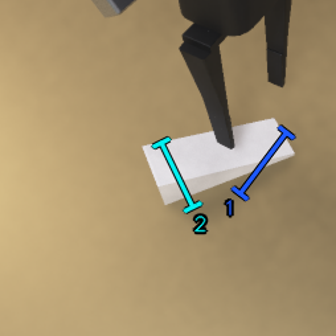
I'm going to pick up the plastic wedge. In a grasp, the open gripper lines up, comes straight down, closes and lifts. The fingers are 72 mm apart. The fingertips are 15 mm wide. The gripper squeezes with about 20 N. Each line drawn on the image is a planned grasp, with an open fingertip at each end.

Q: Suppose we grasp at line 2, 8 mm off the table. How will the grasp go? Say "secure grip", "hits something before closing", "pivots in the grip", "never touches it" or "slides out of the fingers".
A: secure grip
